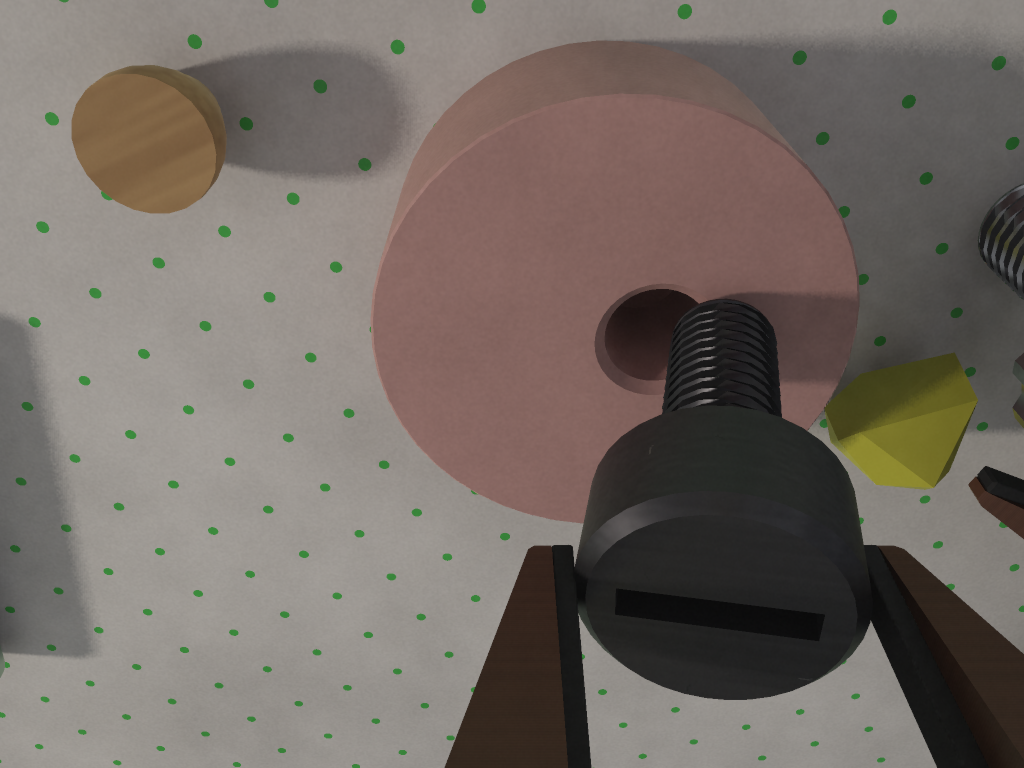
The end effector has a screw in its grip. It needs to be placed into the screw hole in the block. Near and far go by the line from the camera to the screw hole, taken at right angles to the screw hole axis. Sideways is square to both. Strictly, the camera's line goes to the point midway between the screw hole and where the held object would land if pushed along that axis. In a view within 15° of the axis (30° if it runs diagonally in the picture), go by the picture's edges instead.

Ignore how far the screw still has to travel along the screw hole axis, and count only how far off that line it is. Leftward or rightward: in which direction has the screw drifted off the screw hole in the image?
Rightward
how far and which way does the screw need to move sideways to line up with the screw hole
9.1 mm left
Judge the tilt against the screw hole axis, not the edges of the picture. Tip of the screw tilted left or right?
Right
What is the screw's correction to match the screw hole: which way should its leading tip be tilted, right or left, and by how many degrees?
Left, 11.6 degrees
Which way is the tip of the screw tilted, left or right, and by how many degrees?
Right, 11.6 degrees
